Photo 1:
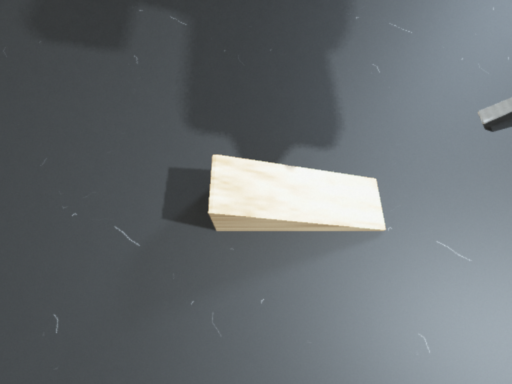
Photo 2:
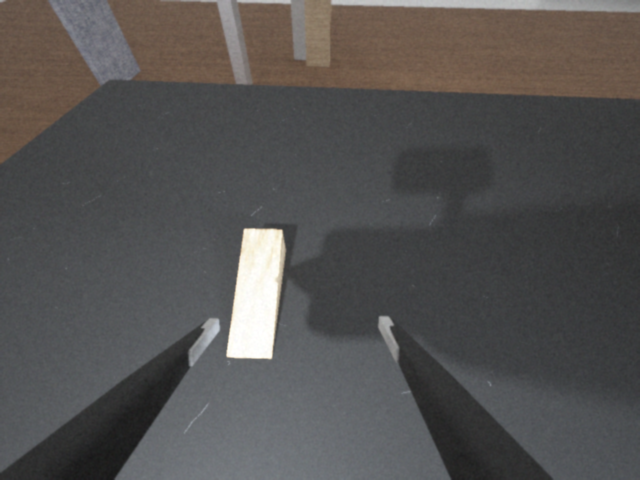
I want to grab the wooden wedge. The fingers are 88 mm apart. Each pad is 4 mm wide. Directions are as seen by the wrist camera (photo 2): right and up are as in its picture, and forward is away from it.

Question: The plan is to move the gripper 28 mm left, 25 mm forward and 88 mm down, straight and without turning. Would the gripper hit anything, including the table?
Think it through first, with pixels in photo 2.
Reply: Path of the gripper's tip: (299, 323) to (259, 446)
Height above the table: 90 mm to 17 mm
Nothing is in the way.
Answer: No.
